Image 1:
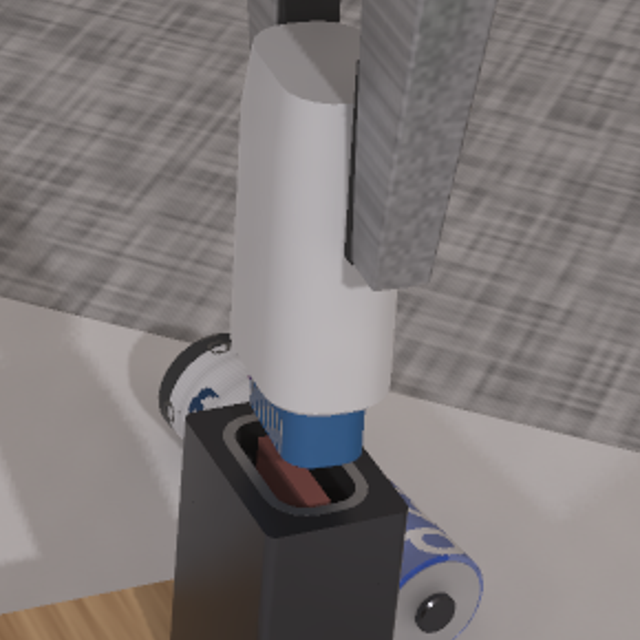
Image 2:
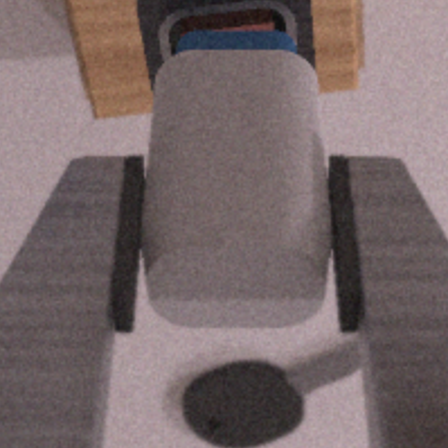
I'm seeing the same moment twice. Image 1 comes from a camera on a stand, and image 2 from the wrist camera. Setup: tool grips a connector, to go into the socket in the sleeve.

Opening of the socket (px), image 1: (294, 461)
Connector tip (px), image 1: (305, 427)
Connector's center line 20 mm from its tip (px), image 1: (316, 239)
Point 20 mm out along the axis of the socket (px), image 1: (311, 282)
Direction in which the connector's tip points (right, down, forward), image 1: [-0.01, 0.88, 0.47]
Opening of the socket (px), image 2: (228, 40)
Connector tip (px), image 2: (236, 57)
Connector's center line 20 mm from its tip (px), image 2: (236, 165)
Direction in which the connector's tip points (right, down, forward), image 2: [0.00, -0.64, 0.76]
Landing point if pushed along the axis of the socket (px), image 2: (234, 36)
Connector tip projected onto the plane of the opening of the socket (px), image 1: (301, 465)
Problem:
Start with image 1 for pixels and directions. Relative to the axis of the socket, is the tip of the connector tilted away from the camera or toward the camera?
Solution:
Toward
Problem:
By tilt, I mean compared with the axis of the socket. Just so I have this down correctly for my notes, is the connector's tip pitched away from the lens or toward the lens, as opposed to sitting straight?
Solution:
Toward
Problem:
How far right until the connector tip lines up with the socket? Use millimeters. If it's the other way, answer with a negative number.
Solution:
-0.7
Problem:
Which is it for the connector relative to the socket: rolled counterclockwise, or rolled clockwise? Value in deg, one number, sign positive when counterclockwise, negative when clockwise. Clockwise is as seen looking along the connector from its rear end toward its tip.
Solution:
-6
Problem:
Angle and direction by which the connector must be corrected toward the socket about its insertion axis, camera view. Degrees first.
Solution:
6° counterclockwise
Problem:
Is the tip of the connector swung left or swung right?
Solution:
It's swung right.
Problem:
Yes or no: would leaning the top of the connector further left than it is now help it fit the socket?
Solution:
no
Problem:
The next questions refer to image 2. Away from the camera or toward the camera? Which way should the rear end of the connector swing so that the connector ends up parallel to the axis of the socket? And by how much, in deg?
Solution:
0°
